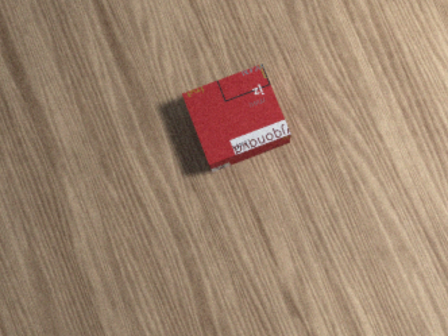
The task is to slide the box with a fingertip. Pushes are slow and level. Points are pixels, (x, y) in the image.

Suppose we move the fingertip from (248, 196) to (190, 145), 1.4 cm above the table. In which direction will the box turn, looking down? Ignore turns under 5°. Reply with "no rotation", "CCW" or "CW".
CW
